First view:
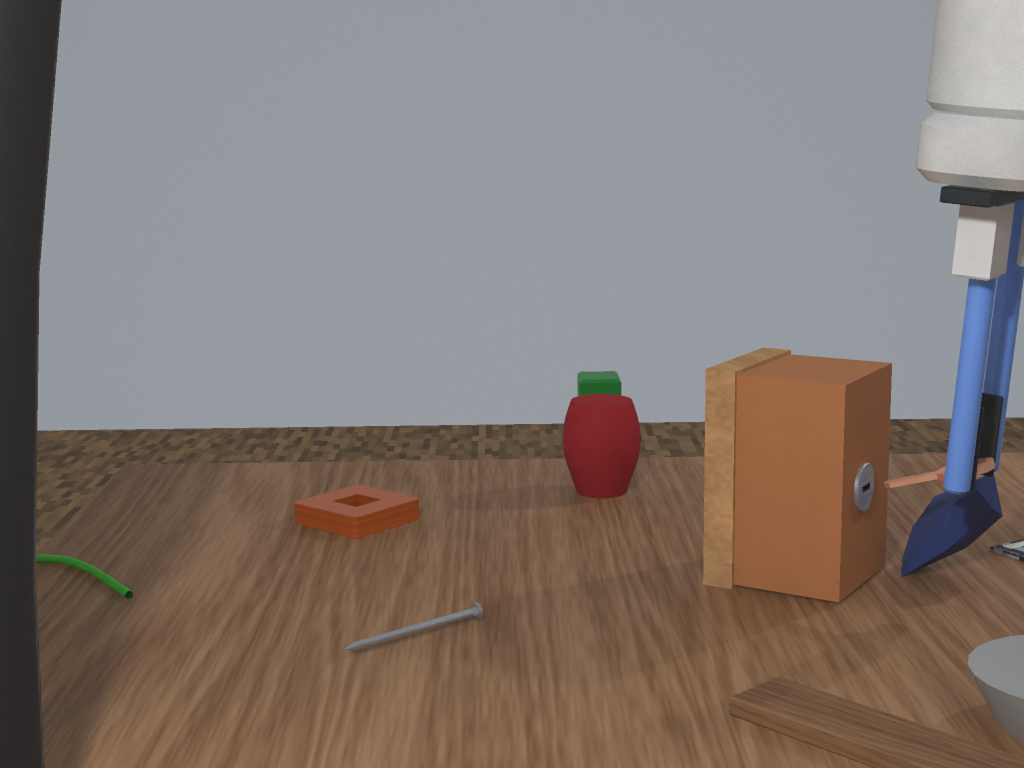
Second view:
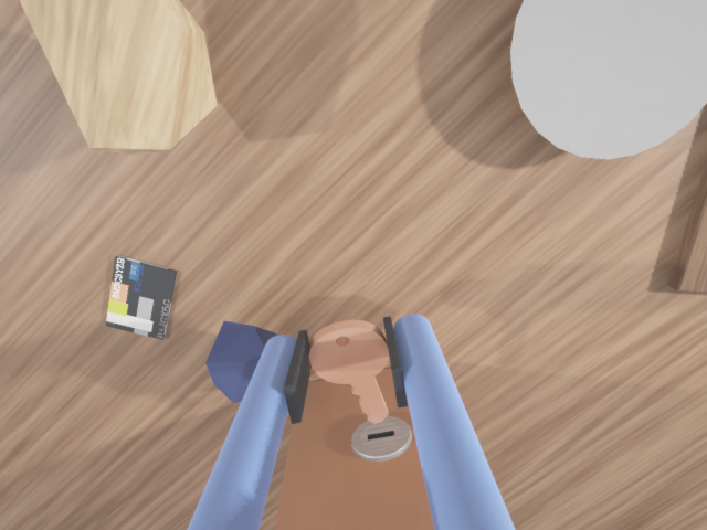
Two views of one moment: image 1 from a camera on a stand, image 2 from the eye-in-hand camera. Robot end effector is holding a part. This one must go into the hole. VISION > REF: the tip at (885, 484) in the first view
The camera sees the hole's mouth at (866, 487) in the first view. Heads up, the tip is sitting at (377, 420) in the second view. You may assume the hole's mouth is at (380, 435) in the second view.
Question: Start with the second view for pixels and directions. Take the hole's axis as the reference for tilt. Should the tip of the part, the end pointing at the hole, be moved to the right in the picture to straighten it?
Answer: No
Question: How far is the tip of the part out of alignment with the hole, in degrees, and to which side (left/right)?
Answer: 7 degrees, right
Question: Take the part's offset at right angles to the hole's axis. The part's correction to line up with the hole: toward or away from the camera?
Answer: Away
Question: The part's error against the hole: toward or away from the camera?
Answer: Toward
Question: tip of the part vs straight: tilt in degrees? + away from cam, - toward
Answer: +16°
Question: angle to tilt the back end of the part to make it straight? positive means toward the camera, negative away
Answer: -16°
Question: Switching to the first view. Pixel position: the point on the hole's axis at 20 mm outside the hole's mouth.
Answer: (912, 493)
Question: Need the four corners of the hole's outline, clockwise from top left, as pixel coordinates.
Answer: (862, 487), (870, 482), (869, 488), (862, 493)
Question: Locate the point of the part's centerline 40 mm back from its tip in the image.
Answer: (979, 466)
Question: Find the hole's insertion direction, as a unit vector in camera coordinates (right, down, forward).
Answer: [-0.85, -0.09, 0.52]
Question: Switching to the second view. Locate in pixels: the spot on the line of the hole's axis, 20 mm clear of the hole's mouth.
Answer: (370, 387)
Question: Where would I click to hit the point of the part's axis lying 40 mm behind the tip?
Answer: (343, 340)
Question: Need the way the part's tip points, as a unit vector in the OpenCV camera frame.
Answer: [0.28, 0.77, 0.58]
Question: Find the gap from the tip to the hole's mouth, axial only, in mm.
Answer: 8.3 mm
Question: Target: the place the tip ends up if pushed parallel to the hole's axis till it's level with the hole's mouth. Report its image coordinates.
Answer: (381, 439)
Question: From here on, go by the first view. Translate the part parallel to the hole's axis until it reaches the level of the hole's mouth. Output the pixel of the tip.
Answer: (866, 482)
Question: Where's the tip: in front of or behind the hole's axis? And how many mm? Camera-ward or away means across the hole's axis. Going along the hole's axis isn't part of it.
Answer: In front, 0.8 mm
